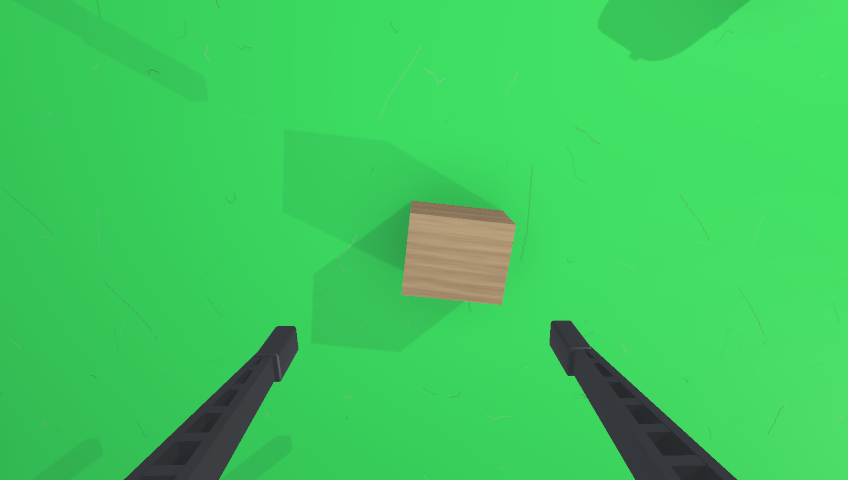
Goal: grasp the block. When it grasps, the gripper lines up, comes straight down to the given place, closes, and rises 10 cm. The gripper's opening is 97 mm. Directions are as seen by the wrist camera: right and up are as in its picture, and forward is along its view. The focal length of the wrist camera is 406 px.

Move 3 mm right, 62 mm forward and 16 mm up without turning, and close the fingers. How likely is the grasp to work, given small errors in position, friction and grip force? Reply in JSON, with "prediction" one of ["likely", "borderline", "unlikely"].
{"prediction": "likely"}

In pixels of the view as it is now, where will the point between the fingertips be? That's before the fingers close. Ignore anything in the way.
[428, 277]

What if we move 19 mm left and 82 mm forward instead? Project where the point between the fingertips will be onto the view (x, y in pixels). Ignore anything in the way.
[391, 302]

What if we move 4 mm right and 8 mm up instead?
[433, 314]

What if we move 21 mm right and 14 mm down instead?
[477, 372]
